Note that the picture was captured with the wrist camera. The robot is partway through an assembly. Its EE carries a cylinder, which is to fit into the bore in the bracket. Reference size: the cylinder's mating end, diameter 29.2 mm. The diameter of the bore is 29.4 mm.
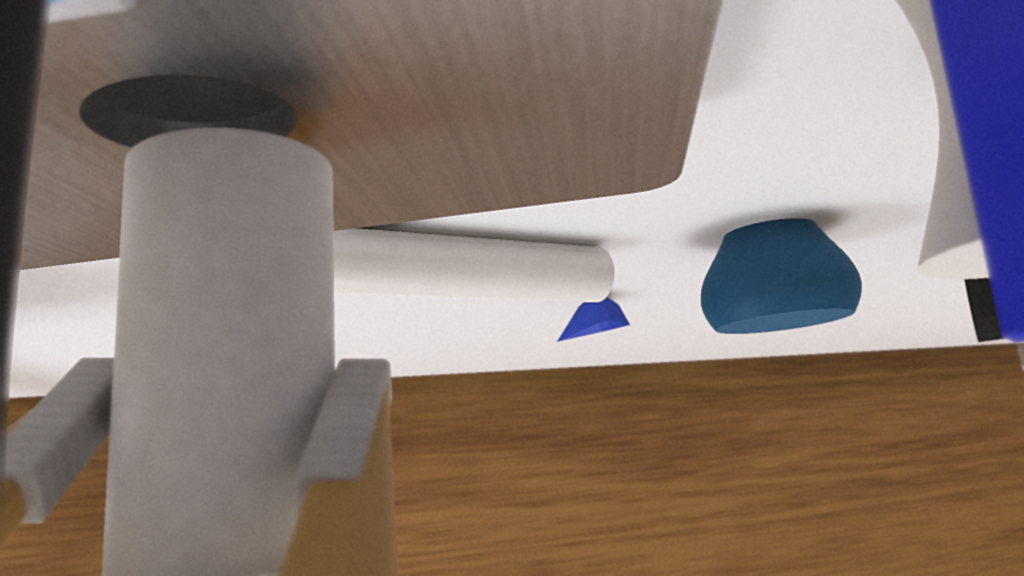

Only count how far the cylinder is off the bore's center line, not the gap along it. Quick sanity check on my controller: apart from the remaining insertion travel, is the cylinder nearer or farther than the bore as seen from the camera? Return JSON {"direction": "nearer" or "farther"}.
{"direction": "farther"}

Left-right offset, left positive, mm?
-5.4 mm

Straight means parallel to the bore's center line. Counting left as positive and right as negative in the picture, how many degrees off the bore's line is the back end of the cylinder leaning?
3°

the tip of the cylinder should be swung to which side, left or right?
left

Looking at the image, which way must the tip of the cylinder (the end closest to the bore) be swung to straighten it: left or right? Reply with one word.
left

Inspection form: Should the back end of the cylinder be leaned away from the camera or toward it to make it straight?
The back end should be leaned 3° away from the camera.

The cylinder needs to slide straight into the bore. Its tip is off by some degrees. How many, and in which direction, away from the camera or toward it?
3 degrees, away from the camera.
